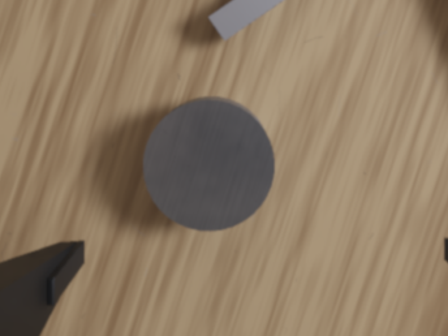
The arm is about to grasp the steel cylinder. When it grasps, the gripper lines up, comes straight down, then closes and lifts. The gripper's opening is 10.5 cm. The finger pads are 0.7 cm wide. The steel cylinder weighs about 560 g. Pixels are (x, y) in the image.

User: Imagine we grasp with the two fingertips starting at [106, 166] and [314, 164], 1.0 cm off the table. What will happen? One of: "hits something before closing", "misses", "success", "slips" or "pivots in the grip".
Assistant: success
